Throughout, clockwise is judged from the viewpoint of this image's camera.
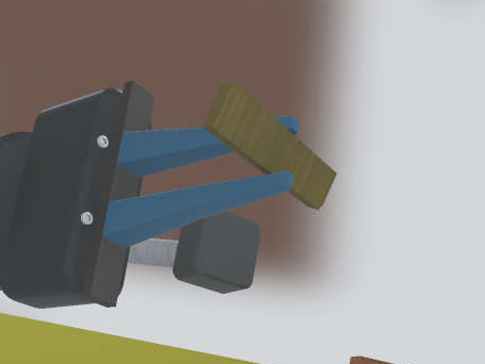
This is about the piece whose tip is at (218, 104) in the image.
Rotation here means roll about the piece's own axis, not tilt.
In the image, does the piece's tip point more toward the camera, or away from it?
Toward
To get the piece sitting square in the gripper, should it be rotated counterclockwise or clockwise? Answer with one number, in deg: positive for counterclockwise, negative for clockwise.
22.2
